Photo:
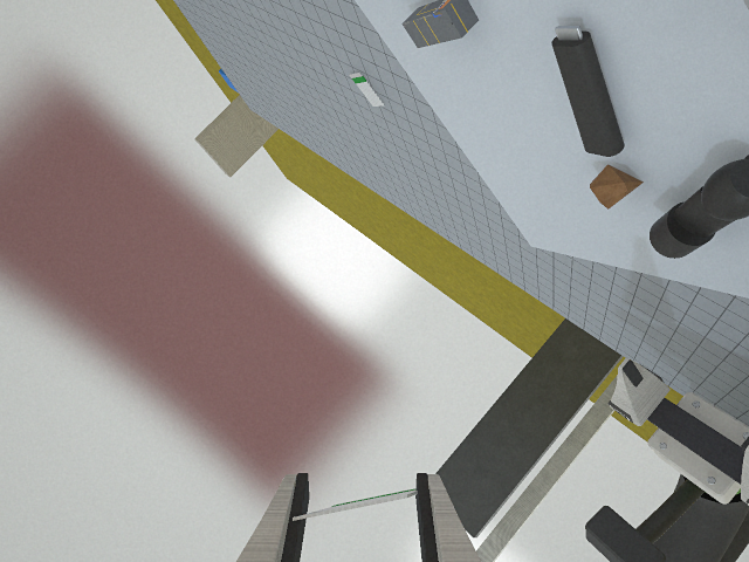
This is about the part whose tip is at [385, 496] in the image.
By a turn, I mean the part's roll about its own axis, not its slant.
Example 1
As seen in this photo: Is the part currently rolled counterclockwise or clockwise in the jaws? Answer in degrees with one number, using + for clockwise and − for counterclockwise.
-11
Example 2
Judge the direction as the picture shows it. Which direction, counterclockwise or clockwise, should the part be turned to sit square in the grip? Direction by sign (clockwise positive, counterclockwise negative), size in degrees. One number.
+11
